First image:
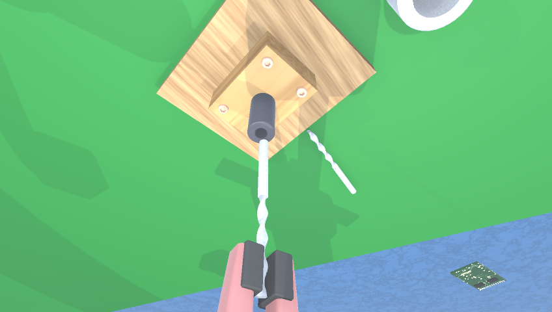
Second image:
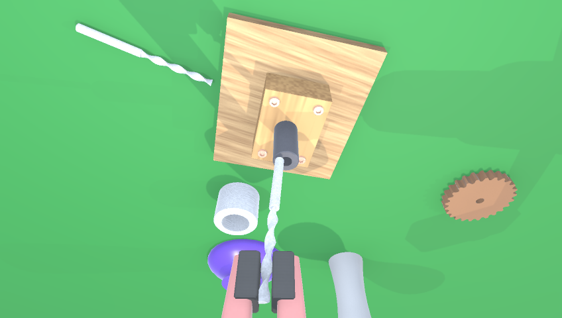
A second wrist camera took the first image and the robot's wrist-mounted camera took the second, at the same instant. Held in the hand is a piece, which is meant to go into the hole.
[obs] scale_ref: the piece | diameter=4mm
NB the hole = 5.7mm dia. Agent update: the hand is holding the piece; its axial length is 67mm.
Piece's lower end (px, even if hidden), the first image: (263, 142)
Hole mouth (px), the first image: (261, 133)
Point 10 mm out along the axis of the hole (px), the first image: (260, 147)
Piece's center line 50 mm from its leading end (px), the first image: (262, 245)
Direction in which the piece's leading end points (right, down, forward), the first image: [-0.01, -0.73, 0.68]
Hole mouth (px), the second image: (285, 161)
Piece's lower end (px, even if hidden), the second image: (279, 159)
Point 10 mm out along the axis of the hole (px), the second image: (285, 176)
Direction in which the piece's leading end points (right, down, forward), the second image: [0.07, -0.63, 0.77]
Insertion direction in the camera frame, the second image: [0.01, -0.68, 0.74]
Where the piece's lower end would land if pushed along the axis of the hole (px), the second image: (279, 157)
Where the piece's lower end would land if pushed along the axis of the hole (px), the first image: (264, 139)
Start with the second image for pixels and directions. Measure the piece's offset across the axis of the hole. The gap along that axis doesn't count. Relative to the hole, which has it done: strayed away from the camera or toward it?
toward
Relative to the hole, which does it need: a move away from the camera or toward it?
away
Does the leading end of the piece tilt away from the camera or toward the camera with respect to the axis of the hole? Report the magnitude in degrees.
Away, 3 degrees
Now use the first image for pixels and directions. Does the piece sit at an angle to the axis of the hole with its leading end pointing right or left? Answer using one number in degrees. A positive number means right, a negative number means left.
-2
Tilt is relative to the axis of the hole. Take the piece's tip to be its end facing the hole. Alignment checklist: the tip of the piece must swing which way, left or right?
right
